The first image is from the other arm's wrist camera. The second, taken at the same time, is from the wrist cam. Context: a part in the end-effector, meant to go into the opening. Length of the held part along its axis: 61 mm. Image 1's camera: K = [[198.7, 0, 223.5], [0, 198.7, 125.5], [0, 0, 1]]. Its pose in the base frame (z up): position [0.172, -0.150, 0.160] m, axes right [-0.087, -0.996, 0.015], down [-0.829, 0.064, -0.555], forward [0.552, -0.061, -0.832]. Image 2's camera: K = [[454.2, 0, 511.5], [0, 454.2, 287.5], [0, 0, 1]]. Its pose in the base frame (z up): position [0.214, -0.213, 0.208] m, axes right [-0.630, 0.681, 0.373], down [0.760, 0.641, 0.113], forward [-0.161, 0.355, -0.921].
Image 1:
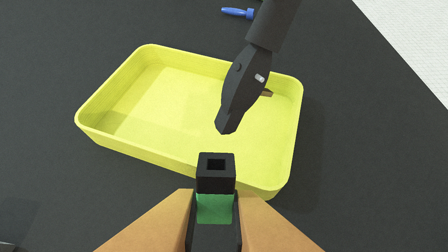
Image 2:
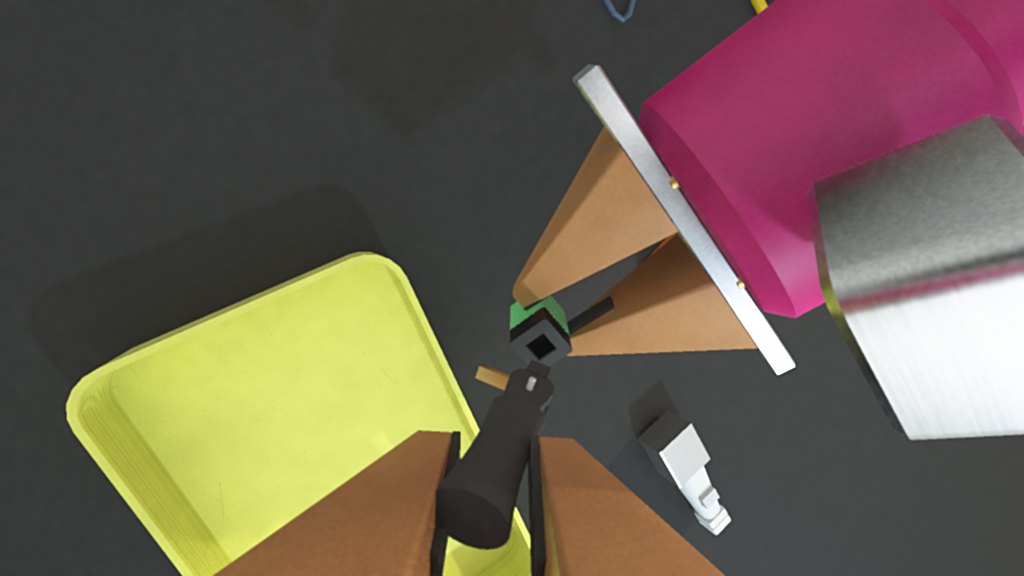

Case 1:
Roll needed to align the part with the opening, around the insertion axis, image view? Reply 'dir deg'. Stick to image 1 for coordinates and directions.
cw 33

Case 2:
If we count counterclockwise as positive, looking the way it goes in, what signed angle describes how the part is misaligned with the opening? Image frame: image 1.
33°

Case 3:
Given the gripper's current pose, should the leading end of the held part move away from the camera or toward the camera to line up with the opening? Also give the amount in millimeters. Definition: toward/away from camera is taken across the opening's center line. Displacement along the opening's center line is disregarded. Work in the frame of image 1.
toward, 0.3 mm

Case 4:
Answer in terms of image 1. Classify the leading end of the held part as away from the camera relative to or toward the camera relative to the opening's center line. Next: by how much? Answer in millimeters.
away, 0.3 mm

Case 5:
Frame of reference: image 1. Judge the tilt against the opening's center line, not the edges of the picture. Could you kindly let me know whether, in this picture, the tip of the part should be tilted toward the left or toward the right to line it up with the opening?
The tip should be tilted toward the right.

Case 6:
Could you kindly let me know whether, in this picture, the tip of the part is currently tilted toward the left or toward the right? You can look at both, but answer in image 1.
The tip is tilted toward the left.

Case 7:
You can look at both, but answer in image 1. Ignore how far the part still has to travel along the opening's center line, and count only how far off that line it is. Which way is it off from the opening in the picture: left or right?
Right

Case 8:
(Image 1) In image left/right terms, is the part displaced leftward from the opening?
No

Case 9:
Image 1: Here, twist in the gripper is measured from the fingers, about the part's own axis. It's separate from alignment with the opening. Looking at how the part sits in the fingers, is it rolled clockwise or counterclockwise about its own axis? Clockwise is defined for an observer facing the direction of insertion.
clockwise
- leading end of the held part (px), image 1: (222, 131)
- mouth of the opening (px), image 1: (216, 163)
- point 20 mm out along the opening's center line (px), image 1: (218, 112)
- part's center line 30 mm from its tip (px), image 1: (266, 37)
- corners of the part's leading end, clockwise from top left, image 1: (215, 128), (223, 128), (229, 134), (221, 134)
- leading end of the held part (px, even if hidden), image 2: (539, 370)
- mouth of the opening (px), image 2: (541, 347)
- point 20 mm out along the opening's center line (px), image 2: (545, 390)
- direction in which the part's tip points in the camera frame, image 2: [0.21, -0.14, 0.97]
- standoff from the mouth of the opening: 13.1 mm
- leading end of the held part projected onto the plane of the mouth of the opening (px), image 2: (536, 344)
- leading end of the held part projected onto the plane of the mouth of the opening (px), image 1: (221, 163)

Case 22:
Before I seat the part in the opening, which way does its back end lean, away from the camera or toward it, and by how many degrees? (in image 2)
Toward the camera, by 17 degrees.
